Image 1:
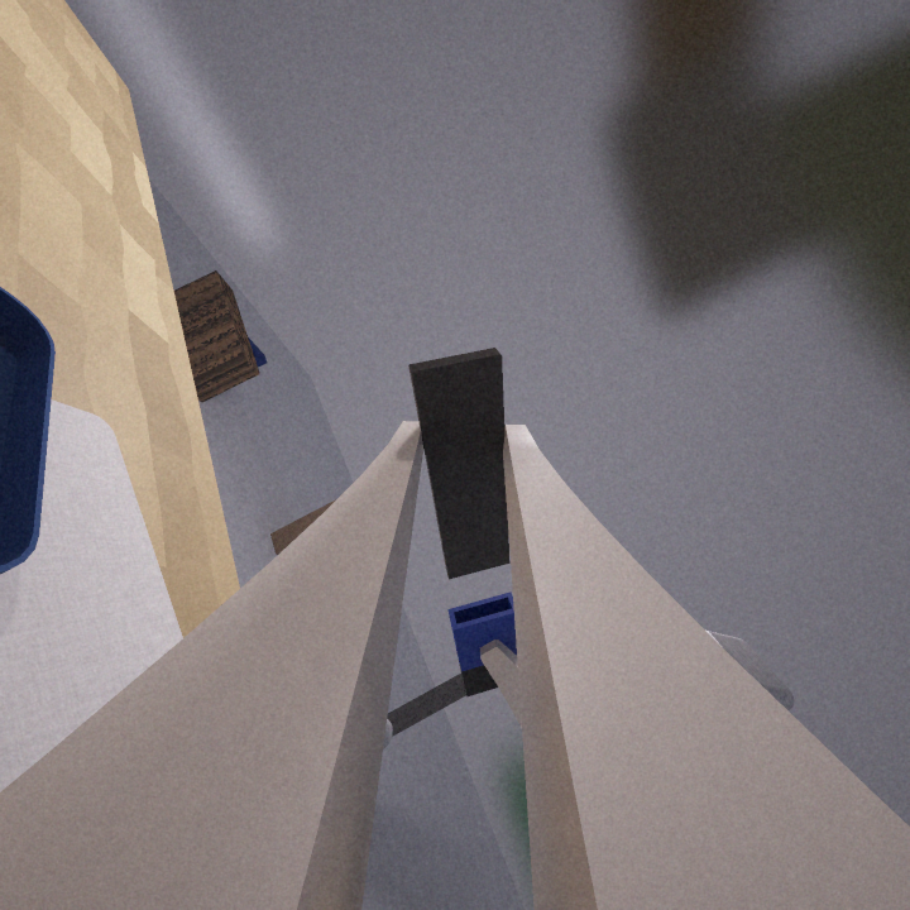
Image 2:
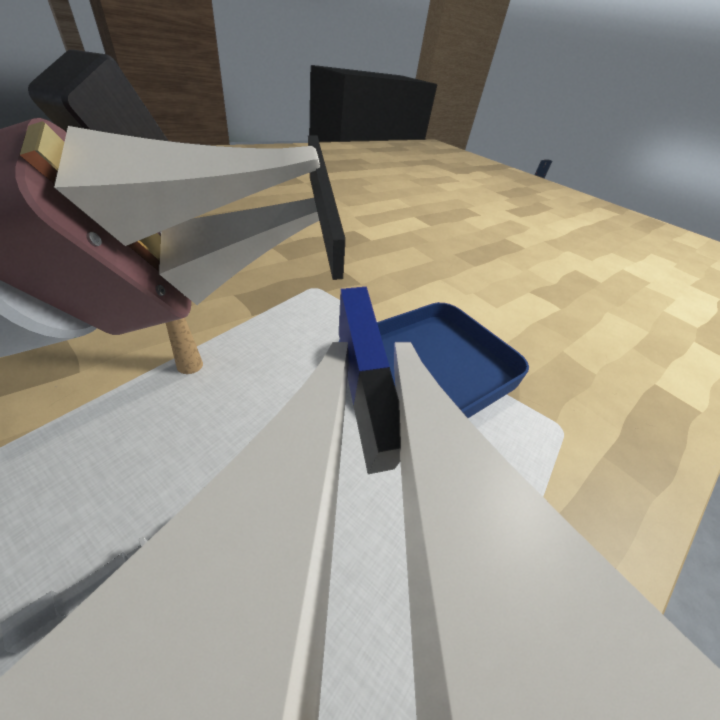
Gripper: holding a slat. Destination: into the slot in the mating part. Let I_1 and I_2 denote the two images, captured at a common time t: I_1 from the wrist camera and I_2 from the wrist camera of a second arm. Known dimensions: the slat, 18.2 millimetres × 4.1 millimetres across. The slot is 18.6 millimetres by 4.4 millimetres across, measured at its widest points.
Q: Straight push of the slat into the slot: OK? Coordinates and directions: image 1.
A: Yes. It's lined up and straight, so push it straight in.

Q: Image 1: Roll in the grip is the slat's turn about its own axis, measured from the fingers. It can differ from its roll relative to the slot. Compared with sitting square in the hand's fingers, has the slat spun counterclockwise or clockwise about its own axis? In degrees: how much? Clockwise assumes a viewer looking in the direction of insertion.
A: Counterclockwise, 16 deg
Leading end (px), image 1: (477, 566)
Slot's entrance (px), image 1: (482, 610)
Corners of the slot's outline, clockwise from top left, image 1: (453, 612), (508, 597), (512, 608), (456, 624)
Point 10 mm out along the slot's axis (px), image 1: (480, 591)
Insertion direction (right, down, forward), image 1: [0.11, 0.79, 0.60]
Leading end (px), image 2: (338, 261)
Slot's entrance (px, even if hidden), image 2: (351, 311)
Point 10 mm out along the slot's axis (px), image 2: (345, 288)
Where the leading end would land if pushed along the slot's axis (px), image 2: (351, 311)
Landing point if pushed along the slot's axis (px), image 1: (483, 610)

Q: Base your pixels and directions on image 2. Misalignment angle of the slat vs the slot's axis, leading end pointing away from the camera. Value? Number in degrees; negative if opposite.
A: 0

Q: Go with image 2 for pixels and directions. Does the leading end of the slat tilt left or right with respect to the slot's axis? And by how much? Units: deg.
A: 0 deg

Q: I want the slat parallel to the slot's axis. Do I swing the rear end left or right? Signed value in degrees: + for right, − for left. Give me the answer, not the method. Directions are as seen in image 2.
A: 0
